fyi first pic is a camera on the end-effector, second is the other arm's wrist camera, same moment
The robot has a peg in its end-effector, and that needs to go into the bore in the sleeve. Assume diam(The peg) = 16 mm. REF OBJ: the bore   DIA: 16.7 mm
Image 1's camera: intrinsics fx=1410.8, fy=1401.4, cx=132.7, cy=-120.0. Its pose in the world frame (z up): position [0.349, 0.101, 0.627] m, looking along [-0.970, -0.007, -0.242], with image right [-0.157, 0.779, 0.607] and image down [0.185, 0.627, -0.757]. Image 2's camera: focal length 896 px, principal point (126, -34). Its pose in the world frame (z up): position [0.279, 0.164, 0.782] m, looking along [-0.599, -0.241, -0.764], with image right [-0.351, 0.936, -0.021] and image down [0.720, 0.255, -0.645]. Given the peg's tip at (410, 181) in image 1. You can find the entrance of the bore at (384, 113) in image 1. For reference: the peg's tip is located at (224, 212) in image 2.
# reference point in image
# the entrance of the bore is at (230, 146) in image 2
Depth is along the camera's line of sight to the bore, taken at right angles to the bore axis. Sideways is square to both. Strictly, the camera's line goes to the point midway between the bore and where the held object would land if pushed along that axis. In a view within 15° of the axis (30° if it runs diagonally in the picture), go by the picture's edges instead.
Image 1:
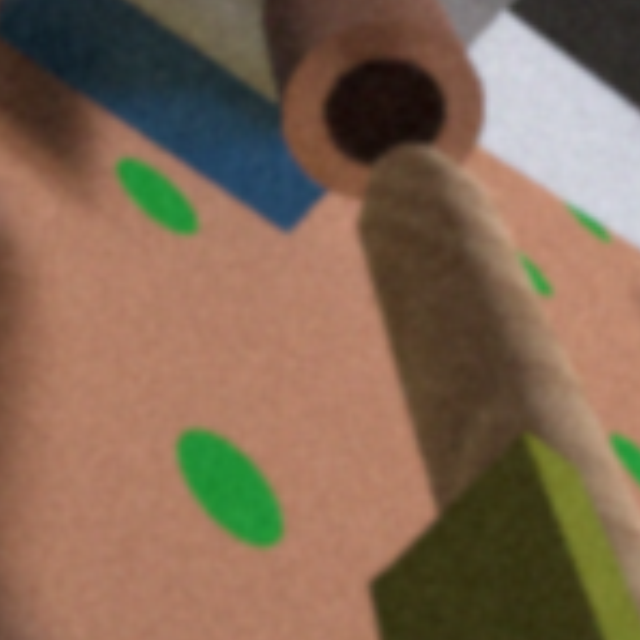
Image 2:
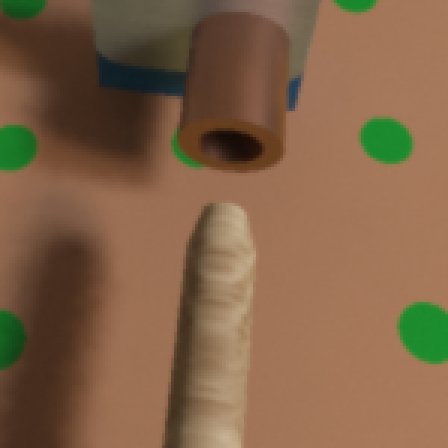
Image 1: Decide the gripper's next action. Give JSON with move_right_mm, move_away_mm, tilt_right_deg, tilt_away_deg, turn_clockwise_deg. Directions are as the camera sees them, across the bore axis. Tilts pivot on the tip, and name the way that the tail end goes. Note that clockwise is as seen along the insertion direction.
{"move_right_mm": -0.1, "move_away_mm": 0.0, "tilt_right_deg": 0, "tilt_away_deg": 0, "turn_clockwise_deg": 0}
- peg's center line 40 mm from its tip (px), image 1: (491, 395)
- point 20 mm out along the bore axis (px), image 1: (412, 190)
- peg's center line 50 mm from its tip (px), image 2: (203, 437)
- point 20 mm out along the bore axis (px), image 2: (223, 220)
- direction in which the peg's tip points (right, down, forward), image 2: [0.16, -0.76, 0.64]
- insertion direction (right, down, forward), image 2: [0.16, -0.76, 0.63]
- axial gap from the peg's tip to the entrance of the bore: 18.1 mm
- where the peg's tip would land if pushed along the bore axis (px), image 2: (230, 146)
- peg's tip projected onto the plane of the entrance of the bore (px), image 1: (385, 113)
